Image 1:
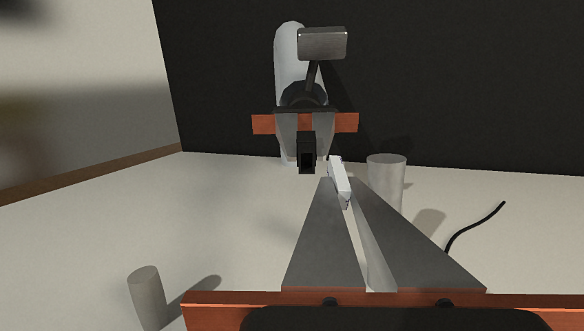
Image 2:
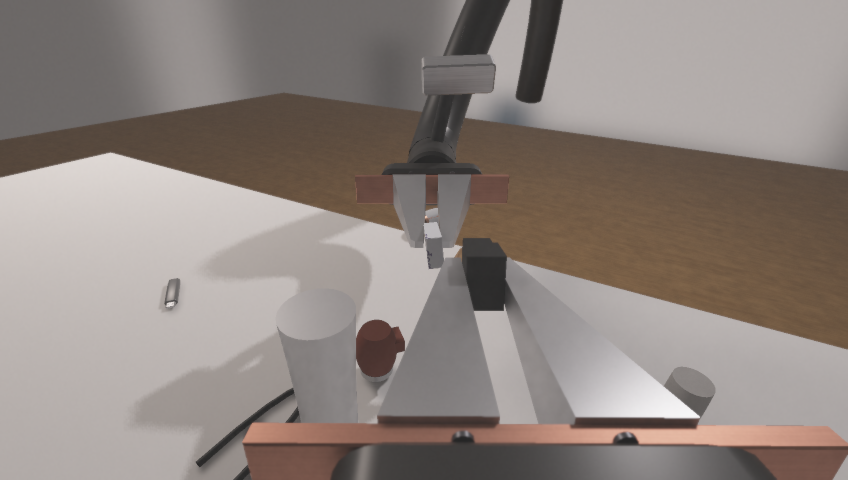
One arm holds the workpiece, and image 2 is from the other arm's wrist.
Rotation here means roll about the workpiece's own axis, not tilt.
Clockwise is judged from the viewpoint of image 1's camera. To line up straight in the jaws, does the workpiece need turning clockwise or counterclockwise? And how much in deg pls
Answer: Counterclockwise, 6 deg
